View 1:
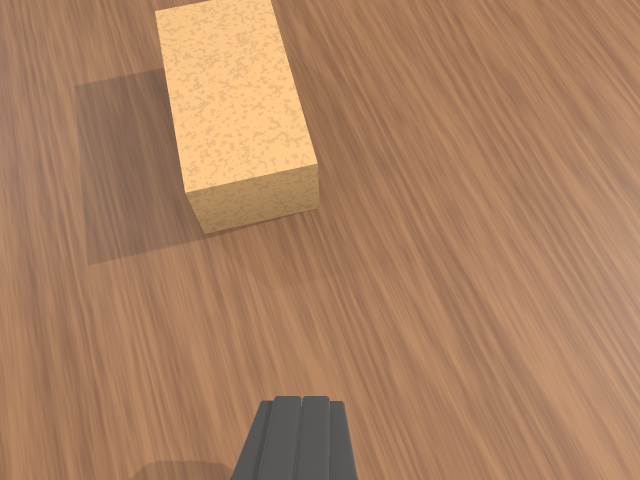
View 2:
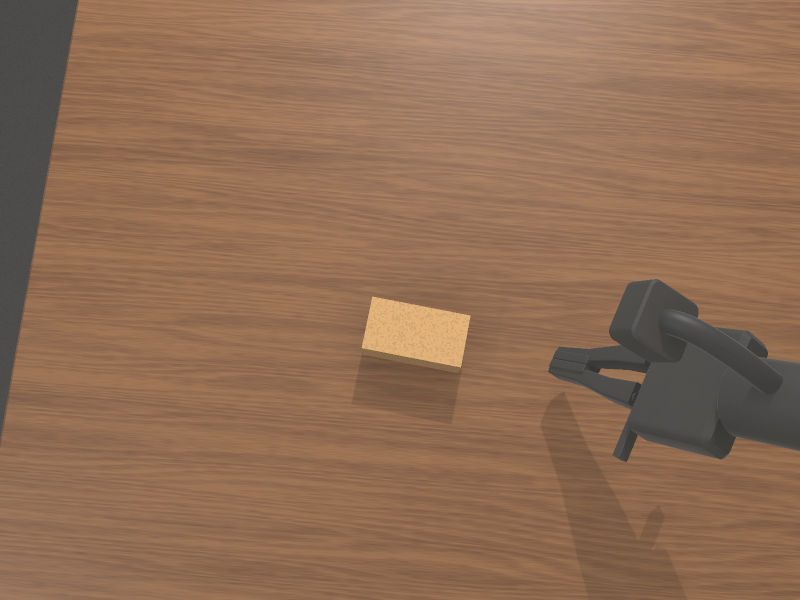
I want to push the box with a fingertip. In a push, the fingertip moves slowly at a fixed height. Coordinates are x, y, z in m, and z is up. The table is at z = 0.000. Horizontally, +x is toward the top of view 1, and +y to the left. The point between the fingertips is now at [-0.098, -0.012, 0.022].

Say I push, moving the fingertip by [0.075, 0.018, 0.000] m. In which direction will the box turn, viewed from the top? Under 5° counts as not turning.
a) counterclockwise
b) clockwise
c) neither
c

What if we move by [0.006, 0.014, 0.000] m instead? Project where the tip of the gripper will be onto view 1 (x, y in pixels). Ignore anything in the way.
[246, 397]

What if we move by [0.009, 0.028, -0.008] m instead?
[198, 393]
